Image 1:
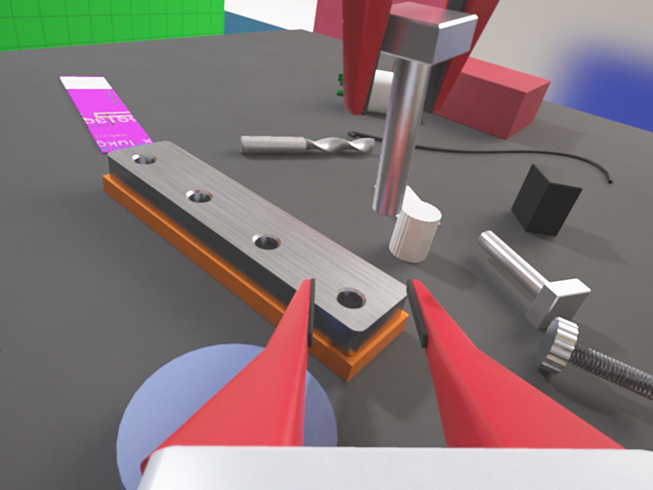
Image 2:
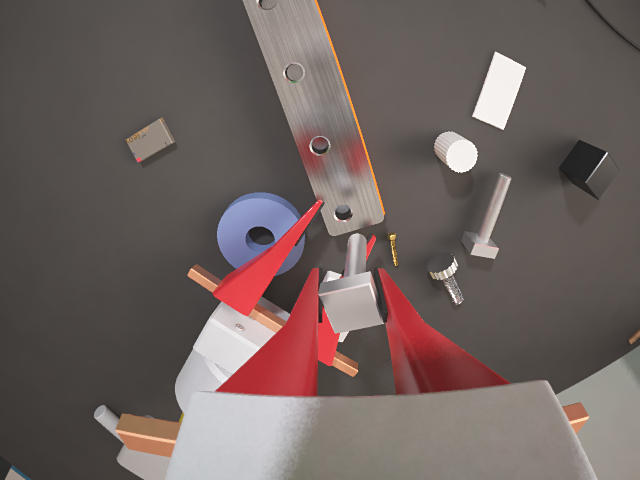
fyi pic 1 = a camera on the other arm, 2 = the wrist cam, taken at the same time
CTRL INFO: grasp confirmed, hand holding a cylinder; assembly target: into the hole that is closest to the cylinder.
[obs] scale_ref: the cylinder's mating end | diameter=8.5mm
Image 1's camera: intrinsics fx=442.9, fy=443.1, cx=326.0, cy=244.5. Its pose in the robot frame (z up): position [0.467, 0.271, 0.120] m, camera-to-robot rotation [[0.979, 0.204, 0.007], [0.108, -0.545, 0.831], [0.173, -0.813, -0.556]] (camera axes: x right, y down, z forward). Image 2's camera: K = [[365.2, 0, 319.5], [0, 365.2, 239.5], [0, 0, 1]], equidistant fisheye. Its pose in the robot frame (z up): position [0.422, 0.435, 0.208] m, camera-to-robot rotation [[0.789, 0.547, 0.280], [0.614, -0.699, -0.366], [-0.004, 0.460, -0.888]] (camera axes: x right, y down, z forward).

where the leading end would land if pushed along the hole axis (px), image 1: (362, 294)
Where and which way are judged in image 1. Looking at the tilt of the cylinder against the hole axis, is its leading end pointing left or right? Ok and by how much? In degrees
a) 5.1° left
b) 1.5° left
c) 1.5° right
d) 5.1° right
d
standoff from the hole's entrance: 32.4 mm
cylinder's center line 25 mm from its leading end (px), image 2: (355, 270)
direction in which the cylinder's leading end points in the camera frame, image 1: [-0.07, 0.79, 0.61]
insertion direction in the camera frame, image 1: [-0.17, 0.81, 0.56]
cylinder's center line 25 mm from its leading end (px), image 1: (401, 126)
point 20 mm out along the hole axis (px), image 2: (345, 229)
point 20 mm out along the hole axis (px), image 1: (364, 247)
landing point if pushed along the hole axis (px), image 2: (352, 213)
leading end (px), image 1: (386, 209)
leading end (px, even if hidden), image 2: (357, 241)
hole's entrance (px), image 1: (350, 297)
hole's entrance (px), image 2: (343, 213)
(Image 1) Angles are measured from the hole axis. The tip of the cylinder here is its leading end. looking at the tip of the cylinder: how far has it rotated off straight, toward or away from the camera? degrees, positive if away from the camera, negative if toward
+4.7°
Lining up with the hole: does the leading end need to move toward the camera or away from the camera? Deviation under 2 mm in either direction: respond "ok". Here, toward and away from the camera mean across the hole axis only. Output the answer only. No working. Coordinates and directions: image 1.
toward
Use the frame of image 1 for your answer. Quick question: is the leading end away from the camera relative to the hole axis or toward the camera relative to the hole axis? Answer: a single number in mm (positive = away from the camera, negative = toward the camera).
3.5
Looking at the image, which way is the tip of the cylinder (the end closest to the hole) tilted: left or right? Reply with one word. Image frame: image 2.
right
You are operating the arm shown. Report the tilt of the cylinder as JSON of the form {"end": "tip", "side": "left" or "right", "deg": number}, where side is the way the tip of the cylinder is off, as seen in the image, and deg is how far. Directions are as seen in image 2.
{"end": "tip", "side": "right", "deg": 6.8}
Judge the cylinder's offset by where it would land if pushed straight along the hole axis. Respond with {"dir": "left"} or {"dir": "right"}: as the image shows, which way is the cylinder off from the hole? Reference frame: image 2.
{"dir": "right"}
